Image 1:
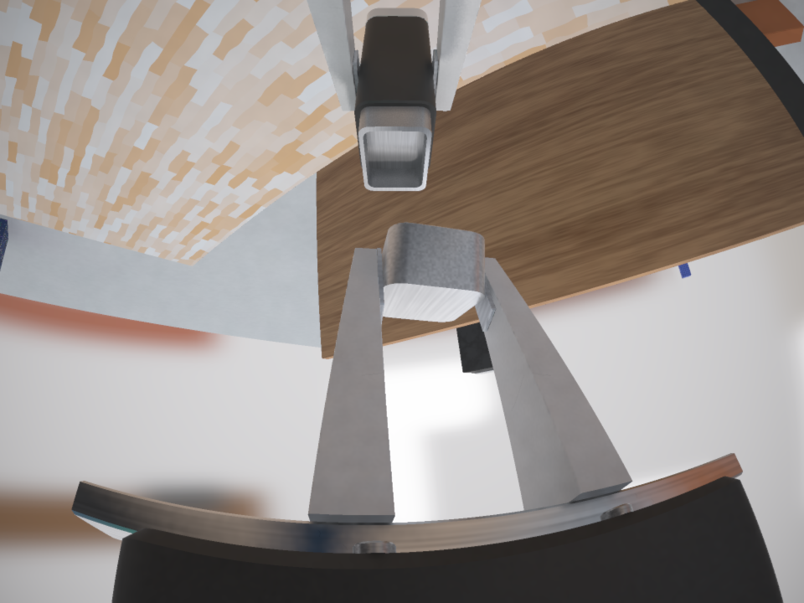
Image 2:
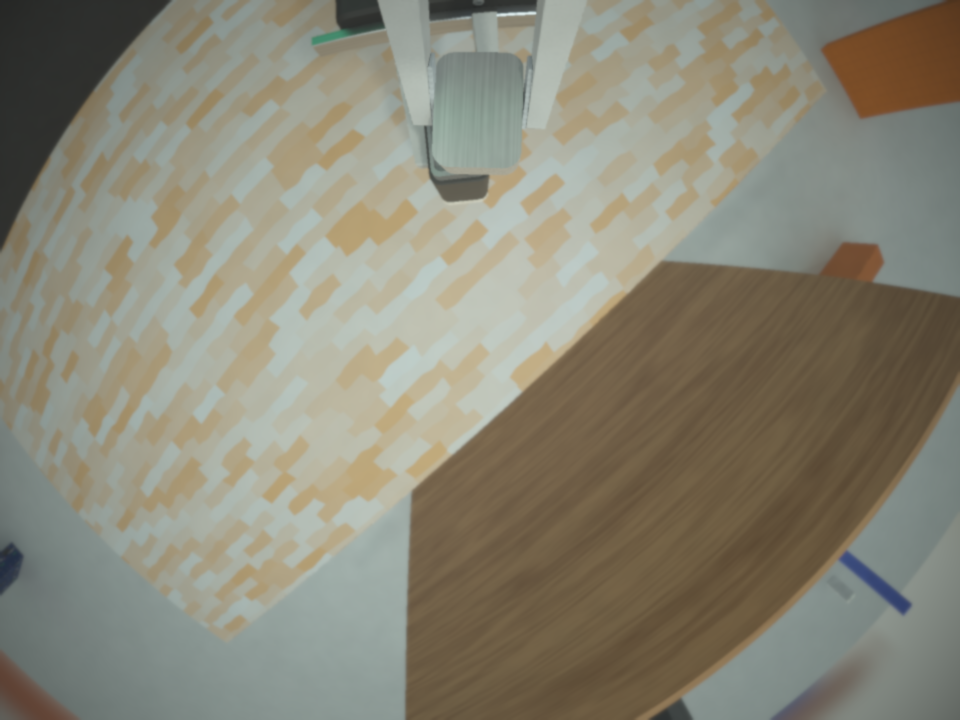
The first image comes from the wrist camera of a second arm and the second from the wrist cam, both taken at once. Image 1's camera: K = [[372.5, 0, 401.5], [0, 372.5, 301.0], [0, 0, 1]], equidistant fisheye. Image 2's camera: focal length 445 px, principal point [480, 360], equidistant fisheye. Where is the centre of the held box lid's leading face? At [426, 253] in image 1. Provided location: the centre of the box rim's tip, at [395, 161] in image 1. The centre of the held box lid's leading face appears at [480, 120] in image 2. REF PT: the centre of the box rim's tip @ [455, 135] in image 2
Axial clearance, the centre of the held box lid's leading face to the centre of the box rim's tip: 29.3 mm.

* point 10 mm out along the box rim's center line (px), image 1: [394, 187]
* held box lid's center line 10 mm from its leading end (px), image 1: [425, 287]
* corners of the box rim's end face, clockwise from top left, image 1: [357, 127], [432, 127], [425, 191], [365, 190]
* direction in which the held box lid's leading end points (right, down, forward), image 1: [0.06, -0.96, 0.26]
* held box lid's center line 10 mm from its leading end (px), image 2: [479, 112]
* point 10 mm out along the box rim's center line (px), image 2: [453, 127]
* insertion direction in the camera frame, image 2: [0.00, -0.22, 0.98]
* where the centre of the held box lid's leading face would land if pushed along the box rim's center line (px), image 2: [480, 144]
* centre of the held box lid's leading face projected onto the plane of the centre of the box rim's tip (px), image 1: [423, 171]

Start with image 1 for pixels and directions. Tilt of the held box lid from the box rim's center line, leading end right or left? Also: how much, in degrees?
4° right

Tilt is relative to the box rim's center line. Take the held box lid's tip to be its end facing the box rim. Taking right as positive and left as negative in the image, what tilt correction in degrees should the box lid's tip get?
-4°

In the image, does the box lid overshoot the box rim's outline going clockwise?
Yes.

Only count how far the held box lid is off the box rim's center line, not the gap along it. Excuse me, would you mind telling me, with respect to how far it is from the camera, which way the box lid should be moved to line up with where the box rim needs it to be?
Nearer the camera

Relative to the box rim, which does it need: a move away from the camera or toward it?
toward

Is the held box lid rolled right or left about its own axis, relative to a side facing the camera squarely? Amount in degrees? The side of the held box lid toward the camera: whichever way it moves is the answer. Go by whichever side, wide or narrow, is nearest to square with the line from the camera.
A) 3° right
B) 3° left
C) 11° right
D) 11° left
C

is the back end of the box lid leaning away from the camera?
yes

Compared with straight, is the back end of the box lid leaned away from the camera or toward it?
Away from the camera
